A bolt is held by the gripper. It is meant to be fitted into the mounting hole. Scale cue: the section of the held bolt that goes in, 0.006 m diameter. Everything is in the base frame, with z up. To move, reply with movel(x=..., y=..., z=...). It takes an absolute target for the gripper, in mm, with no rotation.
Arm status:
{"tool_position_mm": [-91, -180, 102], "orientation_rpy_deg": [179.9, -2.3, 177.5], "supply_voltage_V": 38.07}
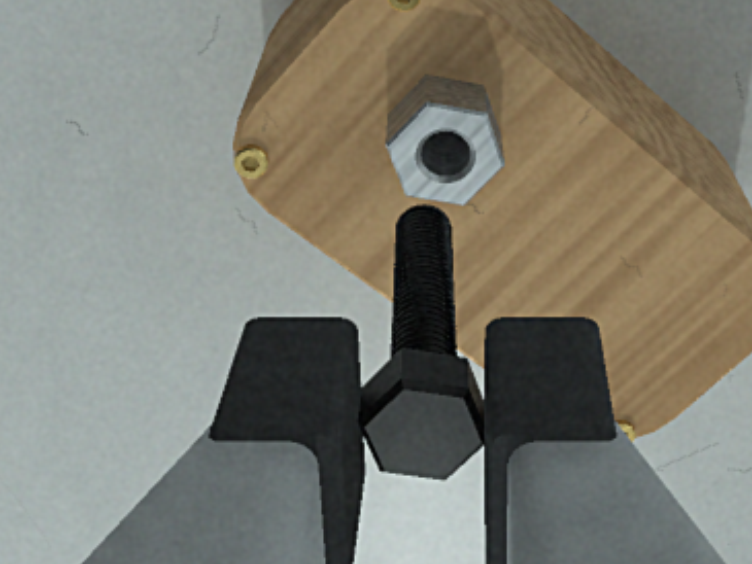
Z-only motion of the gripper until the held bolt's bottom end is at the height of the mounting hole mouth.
movel(x=-91, y=-180, z=75)
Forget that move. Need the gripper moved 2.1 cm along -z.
movel(x=-91, y=-180, z=81)
